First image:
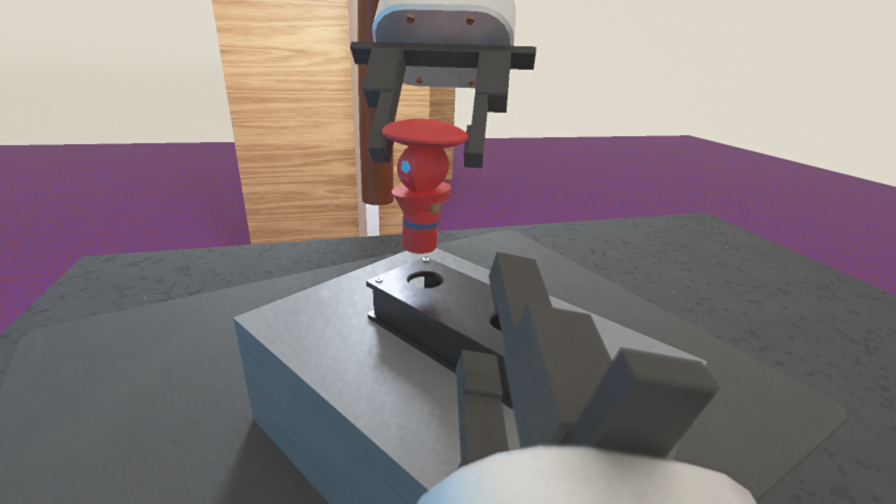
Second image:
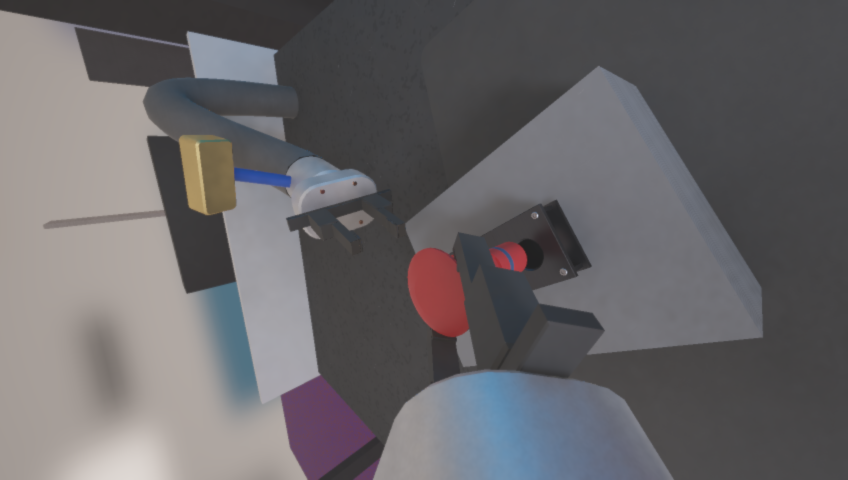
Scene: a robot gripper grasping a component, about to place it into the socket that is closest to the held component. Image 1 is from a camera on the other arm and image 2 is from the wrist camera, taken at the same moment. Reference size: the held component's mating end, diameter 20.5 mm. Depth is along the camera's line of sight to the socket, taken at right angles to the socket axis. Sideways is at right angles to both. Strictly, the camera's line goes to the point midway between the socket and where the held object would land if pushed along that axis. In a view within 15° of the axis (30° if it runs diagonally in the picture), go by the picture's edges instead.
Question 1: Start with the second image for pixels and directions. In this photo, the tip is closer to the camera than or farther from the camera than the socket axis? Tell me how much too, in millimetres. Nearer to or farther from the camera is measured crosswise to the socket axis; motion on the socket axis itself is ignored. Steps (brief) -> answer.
The second image: tip at x=512, y=257, socket at x=527, y=254
The first image: tip at x=419, y=246, socket at x=425, y=279
Let g be the gap along the axis, d the offset away from the second image's camera, and s the offset downward in the second image
s ≈ -2.5 mm
In the second image it looks 8.8 mm out along the axis: 0.53 g + 0.85 d + 0.01 s = 8.8
In the first image it looks 19.1 mm out along the axis: 0.88 g - 0.33 d + 0.34 s = 19.1
Solving: g = 21.5 mm, d = -3.0 mm
So: closer, 3.0 mm
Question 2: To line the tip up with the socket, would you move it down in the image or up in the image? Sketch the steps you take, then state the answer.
Tip at x=512, y=257, socket at x=527, y=254
Gap along the axis ≈ 21.5 mm
Pushed straight in, it lands at x=529, y=249
Its miss has a component of 3.7 px up in the image
Scale that way ≈ 1.5 px/mm
Offset = 3.7 / 1.5 = 2.5 mm
So: down
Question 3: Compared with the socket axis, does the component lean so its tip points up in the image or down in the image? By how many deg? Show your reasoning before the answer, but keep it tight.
Tip at x=512, y=257
50 mm back along its center line: x=459, y=282
If it were straight, that would be at x=460, y=279
The difference has a component of 2.2 px down in the image
At about 1.95 px/mm, that's 2.2 / 1.95 = 1.1 mm
Its rear end leans asin(1.1 / 50) = 1° that way, so its tip points up in the image
So: up, 1 deg
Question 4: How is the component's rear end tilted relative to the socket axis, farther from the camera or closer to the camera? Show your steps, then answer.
If it were straight, the component would be seen about 35° from end-on
It's seen about 37° from end-on
Its rear end leans 37 - 35 = 2° farther from the camera, so its tip points closer to the camera
So: farther
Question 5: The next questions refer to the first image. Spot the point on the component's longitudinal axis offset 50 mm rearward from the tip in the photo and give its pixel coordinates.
x=423, y=162
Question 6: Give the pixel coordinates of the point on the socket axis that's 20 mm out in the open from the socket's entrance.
x=425, y=249
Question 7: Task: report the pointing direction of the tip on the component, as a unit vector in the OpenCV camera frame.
[-0.08, 0.90, 0.42]
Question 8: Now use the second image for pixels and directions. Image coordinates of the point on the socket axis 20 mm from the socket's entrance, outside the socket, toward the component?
x=511, y=261
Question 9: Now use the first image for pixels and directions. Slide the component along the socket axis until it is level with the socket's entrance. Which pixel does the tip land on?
x=418, y=279
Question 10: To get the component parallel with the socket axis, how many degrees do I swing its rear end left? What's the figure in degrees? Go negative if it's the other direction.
2
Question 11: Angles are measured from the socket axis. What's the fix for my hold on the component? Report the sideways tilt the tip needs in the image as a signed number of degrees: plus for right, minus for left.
2°
